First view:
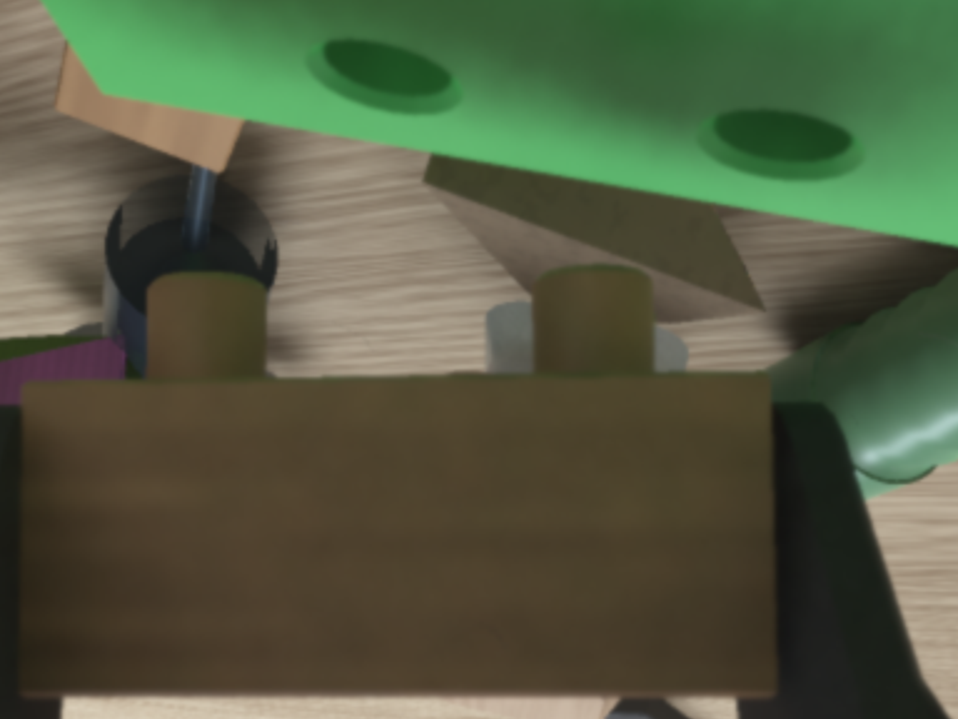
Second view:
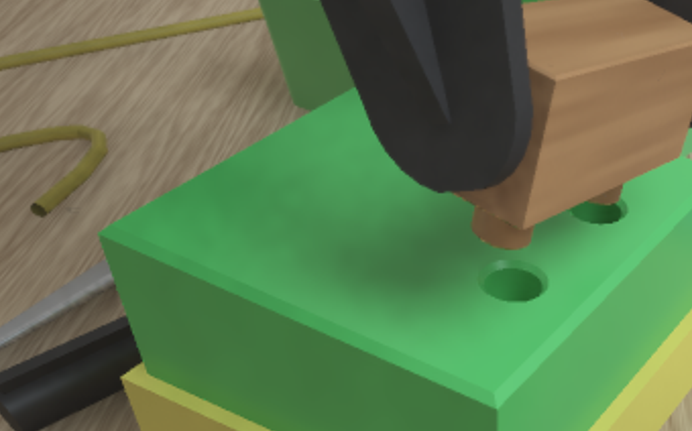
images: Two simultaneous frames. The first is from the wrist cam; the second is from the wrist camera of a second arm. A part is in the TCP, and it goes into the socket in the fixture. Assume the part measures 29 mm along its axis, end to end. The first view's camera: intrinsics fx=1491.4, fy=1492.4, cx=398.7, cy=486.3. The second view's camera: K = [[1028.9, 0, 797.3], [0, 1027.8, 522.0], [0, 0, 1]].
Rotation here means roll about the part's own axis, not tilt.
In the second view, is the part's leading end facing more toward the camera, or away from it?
Away

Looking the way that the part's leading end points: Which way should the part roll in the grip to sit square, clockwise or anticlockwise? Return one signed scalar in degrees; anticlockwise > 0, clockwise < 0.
-4

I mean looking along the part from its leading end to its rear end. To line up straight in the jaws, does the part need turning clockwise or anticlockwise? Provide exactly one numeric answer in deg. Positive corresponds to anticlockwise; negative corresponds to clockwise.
4

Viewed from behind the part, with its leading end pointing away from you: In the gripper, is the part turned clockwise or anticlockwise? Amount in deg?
Anticlockwise, 4 degrees

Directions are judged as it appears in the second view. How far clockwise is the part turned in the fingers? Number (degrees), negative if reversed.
-4
